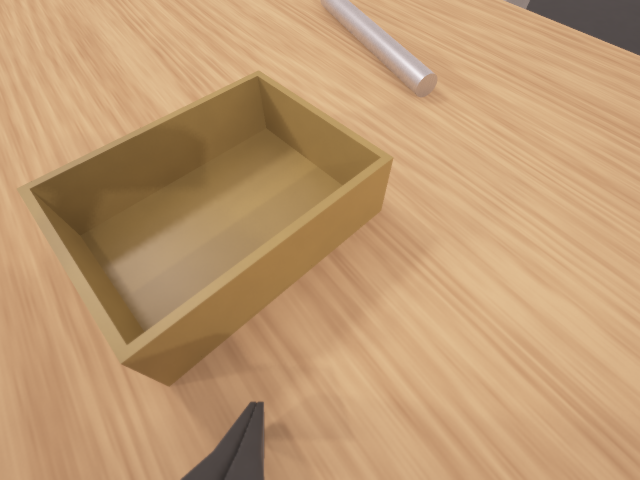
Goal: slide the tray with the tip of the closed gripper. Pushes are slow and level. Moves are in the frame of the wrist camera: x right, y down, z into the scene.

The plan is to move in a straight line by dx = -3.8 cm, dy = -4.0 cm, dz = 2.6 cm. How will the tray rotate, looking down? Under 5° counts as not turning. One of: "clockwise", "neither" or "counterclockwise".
clockwise

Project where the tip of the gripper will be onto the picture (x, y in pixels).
(185, 300)

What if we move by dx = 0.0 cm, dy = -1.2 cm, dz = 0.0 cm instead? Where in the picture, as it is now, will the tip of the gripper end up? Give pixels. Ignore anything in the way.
(257, 388)
